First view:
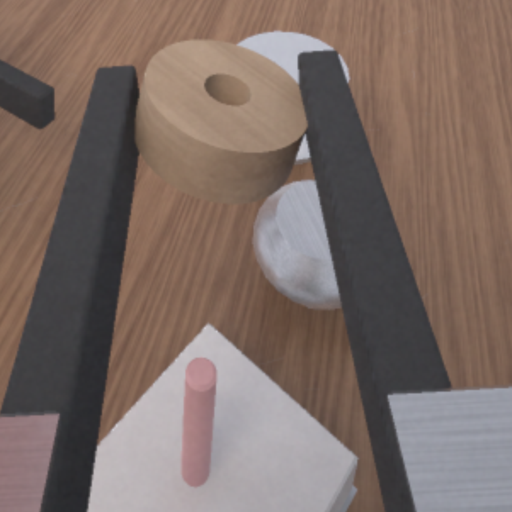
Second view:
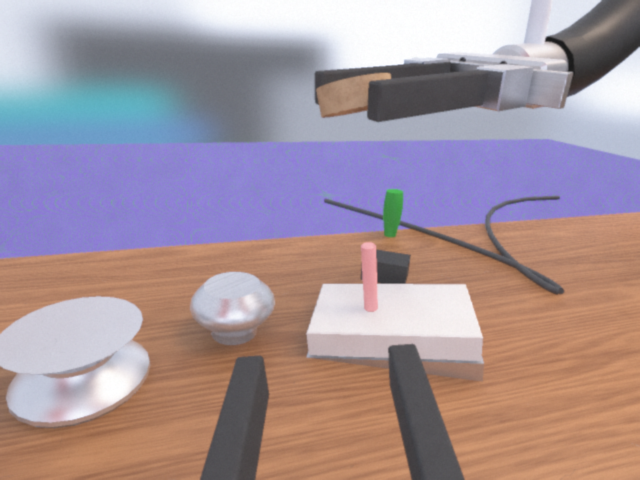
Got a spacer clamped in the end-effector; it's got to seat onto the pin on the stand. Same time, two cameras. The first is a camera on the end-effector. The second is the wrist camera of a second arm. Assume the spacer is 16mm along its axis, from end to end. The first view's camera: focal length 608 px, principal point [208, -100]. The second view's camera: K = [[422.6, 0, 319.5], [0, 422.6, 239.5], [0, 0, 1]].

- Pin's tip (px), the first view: [201, 371]
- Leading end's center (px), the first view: [213, 137]
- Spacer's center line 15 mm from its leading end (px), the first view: [227, 91]
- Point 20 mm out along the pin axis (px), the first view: [204, 326]
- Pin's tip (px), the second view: [368, 244]
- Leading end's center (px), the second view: [357, 110]
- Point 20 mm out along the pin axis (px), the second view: [367, 216]
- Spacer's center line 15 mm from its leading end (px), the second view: [353, 84]
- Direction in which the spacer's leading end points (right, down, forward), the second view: [0.18, 0.96, 0.21]
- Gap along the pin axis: 86.6 mm
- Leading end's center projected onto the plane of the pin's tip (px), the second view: [363, 246]
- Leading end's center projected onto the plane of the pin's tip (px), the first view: [200, 358]
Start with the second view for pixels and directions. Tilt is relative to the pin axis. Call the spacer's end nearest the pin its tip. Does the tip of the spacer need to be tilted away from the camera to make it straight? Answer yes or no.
yes
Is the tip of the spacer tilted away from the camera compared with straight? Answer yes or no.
no
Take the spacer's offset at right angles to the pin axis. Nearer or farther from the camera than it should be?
nearer
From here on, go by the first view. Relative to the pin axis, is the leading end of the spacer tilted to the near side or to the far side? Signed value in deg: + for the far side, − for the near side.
-0.8
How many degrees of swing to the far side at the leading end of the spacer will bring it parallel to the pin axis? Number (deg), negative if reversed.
0.8
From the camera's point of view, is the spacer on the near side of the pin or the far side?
The far side.
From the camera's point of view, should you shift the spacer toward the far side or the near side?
The near side
